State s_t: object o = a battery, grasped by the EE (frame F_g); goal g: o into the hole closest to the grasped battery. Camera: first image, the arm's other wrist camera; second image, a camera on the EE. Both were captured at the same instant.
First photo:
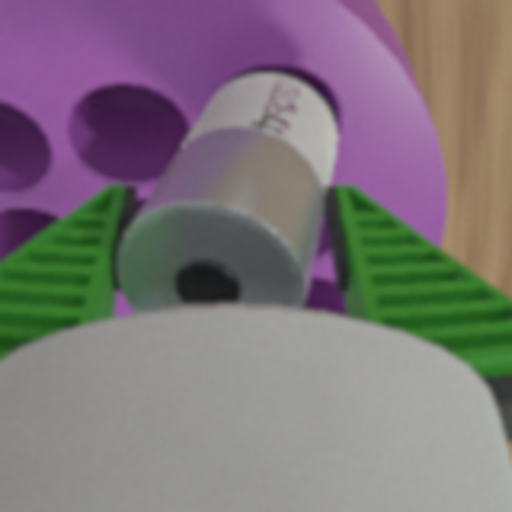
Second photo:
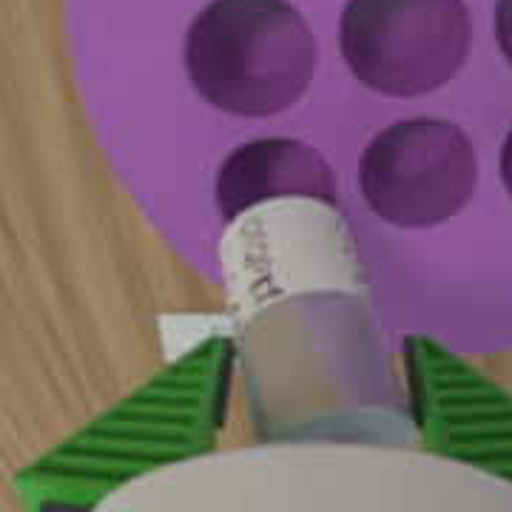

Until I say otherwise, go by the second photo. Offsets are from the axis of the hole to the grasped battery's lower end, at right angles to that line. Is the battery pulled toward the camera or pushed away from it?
pushed
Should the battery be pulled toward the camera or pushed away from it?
pulled
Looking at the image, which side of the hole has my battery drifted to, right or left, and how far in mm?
Right, 3.3 mm
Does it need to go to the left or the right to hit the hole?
left
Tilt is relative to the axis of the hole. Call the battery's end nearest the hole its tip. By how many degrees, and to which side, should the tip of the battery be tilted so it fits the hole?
13° to the right
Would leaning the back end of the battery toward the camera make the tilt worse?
No
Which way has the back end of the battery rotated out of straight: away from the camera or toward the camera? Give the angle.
Away from the camera, 10°
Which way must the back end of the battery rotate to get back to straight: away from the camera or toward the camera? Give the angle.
Toward the camera, 10°
